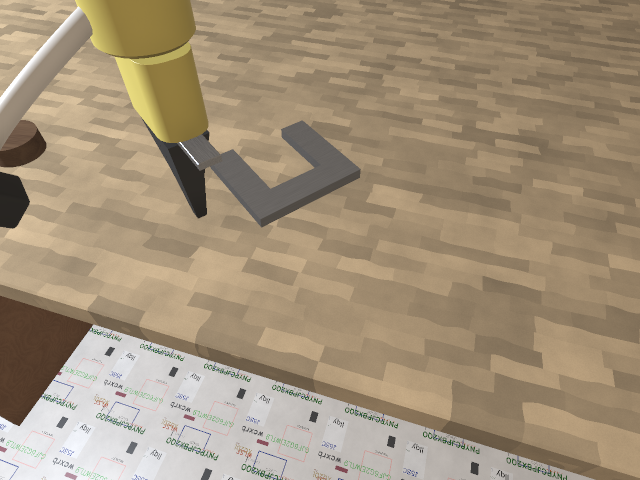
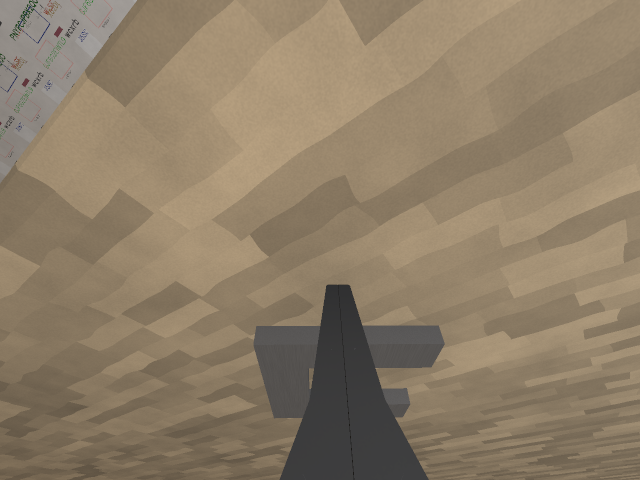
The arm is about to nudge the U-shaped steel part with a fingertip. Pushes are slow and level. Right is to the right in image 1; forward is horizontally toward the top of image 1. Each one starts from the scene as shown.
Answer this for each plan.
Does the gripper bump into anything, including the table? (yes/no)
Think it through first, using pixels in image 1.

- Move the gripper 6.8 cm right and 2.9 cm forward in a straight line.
Path of the gripper's tip: (200, 214) to (274, 192)
Height above the table: 0.5 cm to 0.5 cm
After 3.5 cm, a finger hits the U-shaped steel part at (237, 192).
Answer: yes

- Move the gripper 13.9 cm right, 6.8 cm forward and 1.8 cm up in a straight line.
Path of the gripper's tip: (200, 214) to (346, 153)
Height above the table: 0.5 cm to 2.3 cm
After 3.6 cm, a finger hits the U-shaped steel part at (236, 192).
Answer: yes
